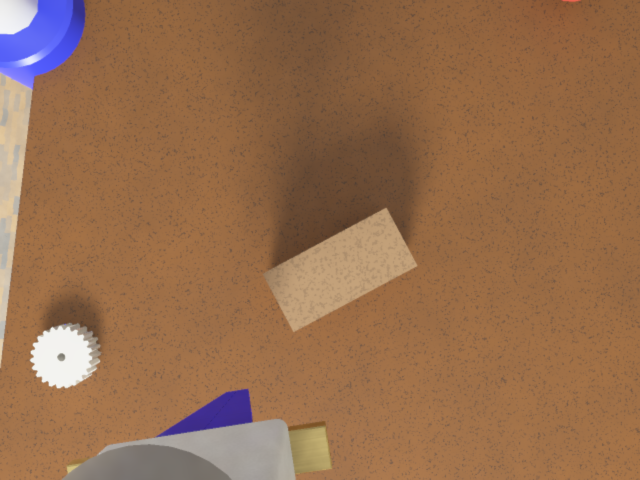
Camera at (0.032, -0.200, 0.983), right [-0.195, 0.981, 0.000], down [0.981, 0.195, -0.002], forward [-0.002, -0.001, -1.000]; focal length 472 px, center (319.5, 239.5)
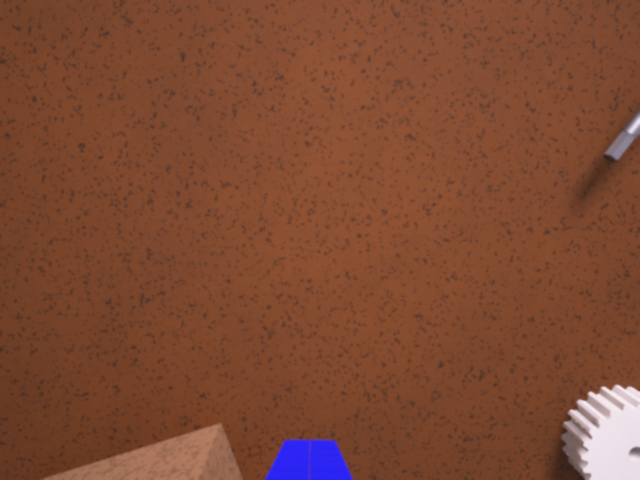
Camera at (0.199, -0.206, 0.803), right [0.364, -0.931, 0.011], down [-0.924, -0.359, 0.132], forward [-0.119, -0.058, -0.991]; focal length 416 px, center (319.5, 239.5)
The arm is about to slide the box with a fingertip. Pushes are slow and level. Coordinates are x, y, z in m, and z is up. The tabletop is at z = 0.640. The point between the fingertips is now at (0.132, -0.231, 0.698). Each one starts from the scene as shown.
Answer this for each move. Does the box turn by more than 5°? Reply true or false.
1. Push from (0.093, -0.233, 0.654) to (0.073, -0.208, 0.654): false
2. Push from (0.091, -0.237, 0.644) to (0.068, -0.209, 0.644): false
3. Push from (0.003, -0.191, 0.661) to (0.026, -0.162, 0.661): true
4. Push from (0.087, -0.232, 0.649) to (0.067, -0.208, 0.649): false
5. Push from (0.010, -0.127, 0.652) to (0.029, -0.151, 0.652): false
